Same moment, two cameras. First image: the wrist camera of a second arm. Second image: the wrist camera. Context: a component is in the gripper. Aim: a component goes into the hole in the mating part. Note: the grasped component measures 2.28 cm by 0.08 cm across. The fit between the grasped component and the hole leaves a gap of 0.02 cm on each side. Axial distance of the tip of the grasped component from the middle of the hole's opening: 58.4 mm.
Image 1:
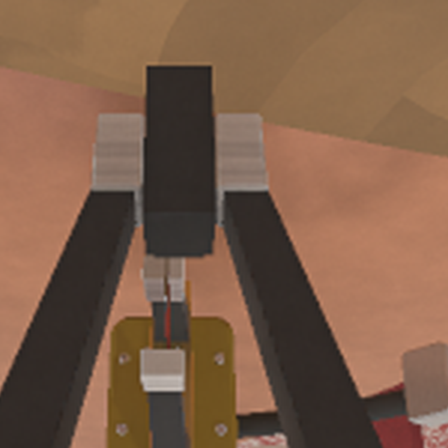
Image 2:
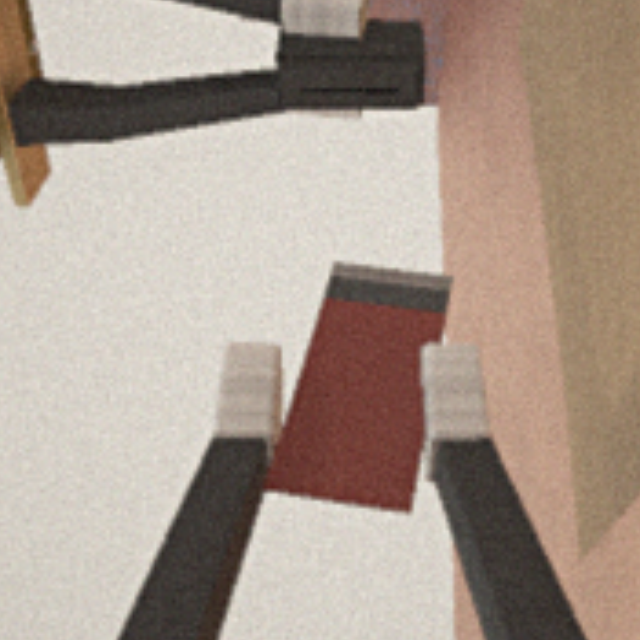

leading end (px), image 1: [166, 263]
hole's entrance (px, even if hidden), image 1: [179, 192]
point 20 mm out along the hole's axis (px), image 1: [179, 231]
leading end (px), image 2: [393, 270]
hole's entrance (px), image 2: [350, 91]
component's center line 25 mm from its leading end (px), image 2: [369, 367]
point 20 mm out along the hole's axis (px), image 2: [349, 138]
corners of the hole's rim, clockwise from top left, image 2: [301, 88], [399, 89], [399, 93], [301, 93]
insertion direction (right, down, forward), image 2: [-0.02, -0.65, 0.76]
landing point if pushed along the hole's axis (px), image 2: [385, 104]
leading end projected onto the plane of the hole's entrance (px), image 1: [163, 161]
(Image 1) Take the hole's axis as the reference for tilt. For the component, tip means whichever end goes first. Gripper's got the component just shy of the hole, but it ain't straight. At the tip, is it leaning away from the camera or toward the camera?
Away
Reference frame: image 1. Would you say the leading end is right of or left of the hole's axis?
left
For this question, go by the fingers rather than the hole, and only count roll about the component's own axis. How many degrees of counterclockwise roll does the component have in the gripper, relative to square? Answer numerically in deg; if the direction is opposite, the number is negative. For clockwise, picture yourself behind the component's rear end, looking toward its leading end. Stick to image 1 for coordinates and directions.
1
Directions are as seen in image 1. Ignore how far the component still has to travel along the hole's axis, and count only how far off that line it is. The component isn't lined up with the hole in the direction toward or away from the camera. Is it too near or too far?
Too far
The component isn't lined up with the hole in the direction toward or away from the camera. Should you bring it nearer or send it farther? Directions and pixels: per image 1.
Nearer
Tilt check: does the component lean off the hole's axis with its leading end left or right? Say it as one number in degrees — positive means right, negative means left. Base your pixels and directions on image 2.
11
